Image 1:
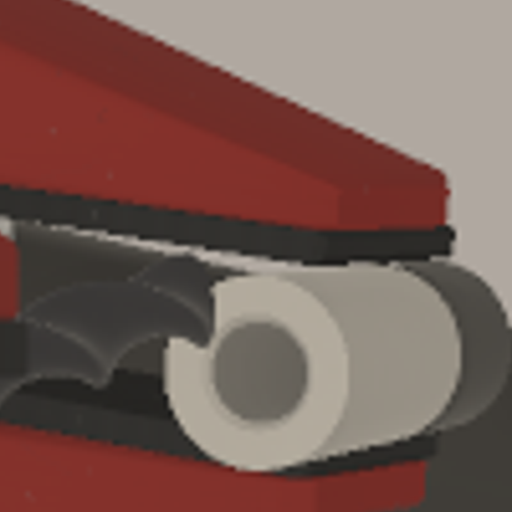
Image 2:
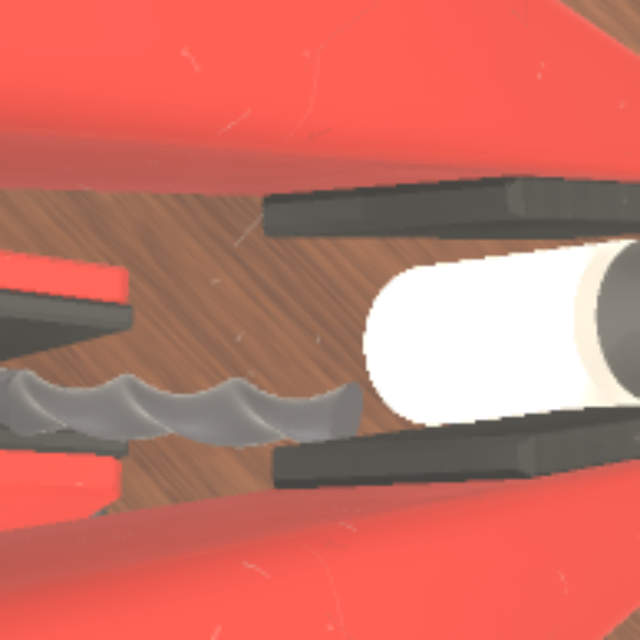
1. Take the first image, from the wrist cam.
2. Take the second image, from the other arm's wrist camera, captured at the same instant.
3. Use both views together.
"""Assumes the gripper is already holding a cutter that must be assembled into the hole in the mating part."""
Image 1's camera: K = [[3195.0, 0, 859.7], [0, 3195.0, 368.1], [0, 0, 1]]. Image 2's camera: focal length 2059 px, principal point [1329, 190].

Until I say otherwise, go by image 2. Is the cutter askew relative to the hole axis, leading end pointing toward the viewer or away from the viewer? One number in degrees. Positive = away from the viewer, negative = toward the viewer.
-1
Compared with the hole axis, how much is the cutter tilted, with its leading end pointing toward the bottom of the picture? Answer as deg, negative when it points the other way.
5
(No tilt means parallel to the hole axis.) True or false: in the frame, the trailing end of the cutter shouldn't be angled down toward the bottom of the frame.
False
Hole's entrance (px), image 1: [256, 372]
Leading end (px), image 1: [194, 299]
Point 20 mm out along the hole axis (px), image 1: [76, 401]
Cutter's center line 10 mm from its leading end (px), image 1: [104, 330]
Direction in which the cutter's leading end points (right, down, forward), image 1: [0.19, -0.15, 0.97]
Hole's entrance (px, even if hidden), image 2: [433, 345]
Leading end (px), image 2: [346, 417]
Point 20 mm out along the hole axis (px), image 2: [217, 368]
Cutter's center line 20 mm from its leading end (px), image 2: [147, 407]
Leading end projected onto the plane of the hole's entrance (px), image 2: [433, 409]
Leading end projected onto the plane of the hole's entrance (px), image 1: [257, 293]
